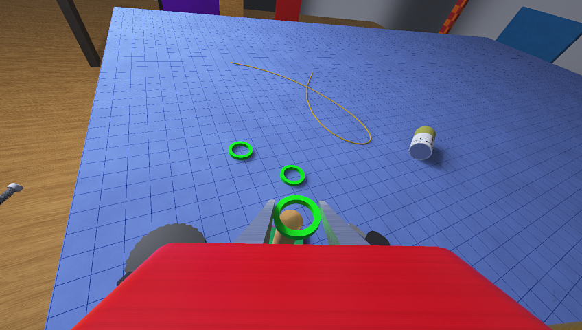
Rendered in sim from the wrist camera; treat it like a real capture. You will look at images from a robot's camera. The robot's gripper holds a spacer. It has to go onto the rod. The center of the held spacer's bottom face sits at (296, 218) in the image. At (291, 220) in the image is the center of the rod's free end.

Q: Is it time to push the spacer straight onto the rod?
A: No. Swing the spacer's top 9° right, pivoting on its bottom. Move the spacer 3.0 mm left and 2.8 mm away from the camera. Then guide it straight on.
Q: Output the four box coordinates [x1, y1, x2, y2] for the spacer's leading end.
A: [273, 199, 319, 240]
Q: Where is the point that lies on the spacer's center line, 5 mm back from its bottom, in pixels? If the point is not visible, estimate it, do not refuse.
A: (296, 214)
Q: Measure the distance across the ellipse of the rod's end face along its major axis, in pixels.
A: 25 px
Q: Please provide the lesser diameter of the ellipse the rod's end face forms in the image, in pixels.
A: 22 px
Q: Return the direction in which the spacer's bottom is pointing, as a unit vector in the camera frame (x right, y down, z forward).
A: [-0.03, 0.71, 0.70]
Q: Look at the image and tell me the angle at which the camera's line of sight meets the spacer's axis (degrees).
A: 31°
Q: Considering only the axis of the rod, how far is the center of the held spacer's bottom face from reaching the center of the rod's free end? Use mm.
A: 10.6 mm
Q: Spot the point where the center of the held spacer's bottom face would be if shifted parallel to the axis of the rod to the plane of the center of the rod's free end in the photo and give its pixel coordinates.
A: (293, 225)
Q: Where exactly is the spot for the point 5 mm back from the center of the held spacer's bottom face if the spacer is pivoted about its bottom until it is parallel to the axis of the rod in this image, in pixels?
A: (298, 214)
